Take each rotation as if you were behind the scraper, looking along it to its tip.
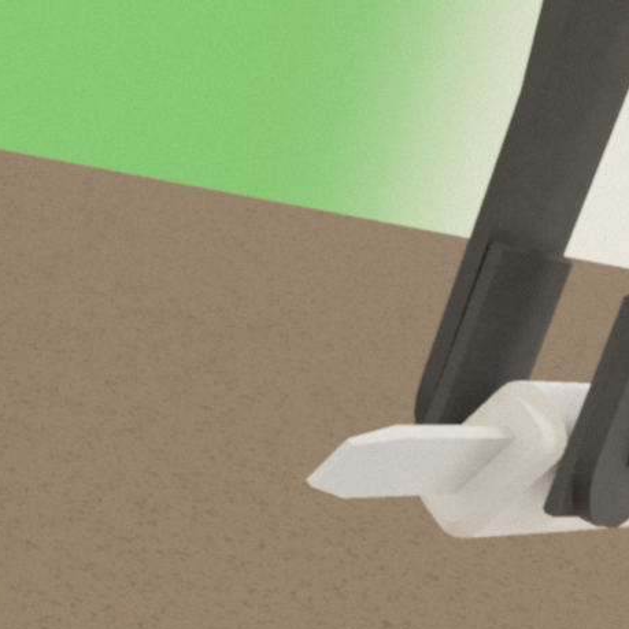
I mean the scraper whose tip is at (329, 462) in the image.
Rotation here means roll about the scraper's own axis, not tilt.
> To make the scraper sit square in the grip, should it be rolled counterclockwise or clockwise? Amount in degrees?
28° clockwise

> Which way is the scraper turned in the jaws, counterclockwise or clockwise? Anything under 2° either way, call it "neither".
counterclockwise
